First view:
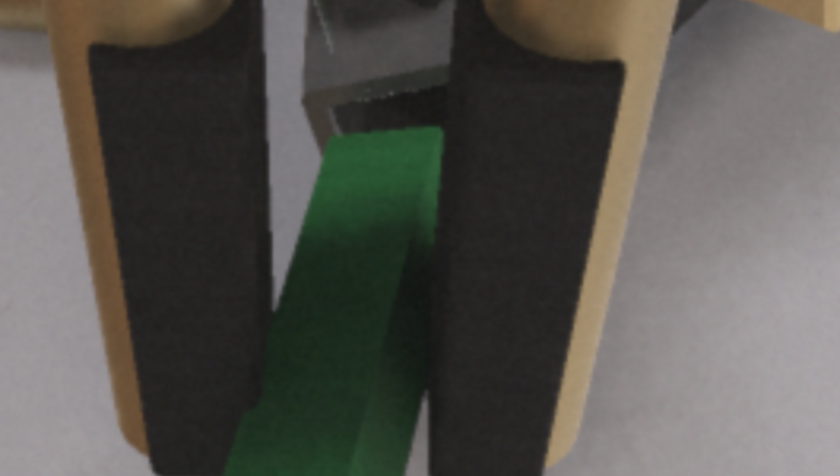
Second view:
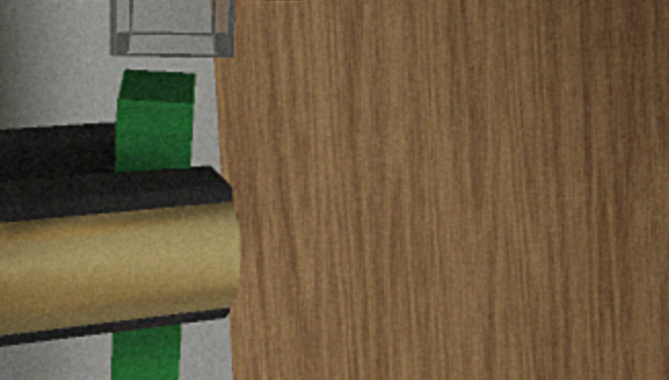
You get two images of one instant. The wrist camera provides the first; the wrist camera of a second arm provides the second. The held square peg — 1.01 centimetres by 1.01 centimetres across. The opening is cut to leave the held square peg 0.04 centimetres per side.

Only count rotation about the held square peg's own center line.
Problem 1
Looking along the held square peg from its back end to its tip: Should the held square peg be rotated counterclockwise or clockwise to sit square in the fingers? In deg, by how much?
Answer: 19° clockwise
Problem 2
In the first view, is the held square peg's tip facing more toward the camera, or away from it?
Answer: away
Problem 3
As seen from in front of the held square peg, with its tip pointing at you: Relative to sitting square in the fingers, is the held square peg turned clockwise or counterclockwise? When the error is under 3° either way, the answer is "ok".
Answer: clockwise
